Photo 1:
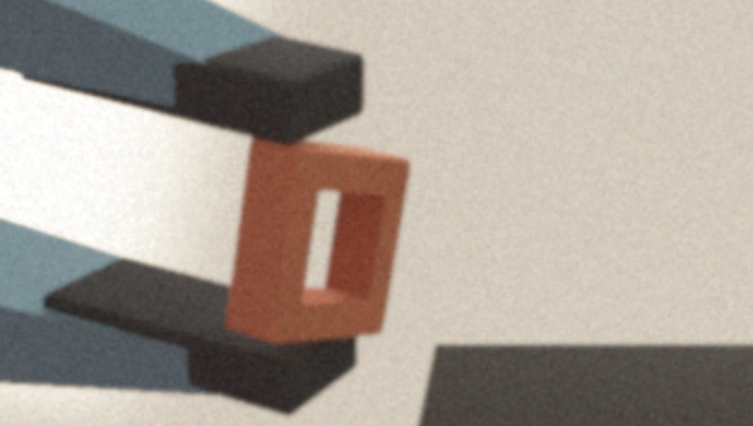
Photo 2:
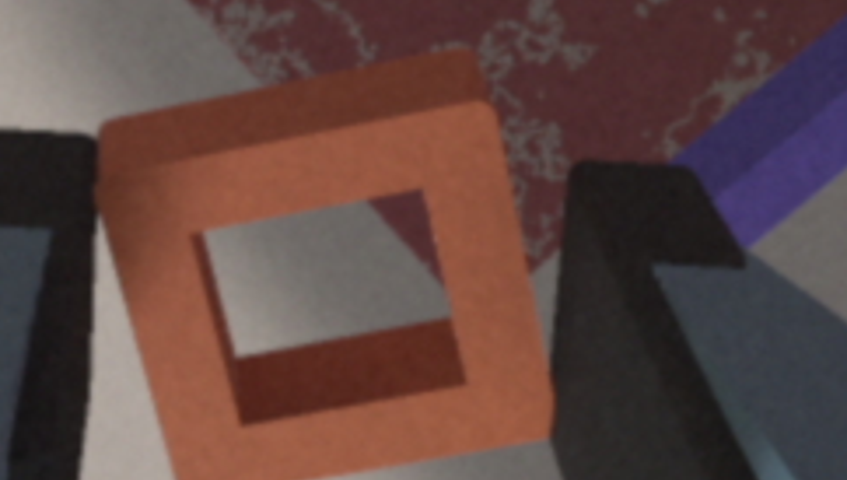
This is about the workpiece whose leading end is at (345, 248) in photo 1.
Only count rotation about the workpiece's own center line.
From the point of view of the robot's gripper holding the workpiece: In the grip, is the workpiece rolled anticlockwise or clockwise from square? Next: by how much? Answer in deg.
Anticlockwise, 15 degrees
